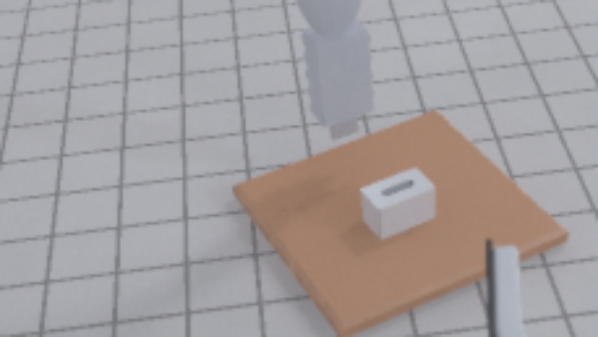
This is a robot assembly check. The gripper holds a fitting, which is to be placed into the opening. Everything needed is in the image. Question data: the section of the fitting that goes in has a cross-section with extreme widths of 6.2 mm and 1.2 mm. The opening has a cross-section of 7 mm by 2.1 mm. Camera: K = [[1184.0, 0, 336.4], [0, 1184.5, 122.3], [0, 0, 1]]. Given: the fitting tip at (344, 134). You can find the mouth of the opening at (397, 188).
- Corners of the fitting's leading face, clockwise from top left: (329, 137), (356, 128), (359, 131), (332, 141)
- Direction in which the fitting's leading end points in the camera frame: [0.07, 0.78, 0.62]
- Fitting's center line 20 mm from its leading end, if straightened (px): (337, 50)
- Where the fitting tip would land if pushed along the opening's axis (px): (344, 135)

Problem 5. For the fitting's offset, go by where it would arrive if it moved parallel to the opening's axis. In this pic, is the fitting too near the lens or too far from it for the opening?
Too far

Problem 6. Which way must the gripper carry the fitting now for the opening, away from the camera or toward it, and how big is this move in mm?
Toward the camera, 17.7 mm.

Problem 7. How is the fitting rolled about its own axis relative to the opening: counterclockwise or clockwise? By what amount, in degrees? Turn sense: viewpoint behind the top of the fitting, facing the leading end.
Can't tell exactly from this view: somewhere between 22° clockwise and 8° counterclockwise. I'd look again from closer, or from another side.

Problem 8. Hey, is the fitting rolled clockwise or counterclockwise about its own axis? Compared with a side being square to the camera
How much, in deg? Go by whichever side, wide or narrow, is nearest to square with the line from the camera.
Can't tell exactly from this view: somewhere between 1° counterclockwise and 31° counterclockwise. I'd look again from closer, or from another side.

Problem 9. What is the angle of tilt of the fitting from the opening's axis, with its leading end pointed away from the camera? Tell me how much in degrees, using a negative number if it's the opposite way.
2
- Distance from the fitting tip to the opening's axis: 20.1 mm
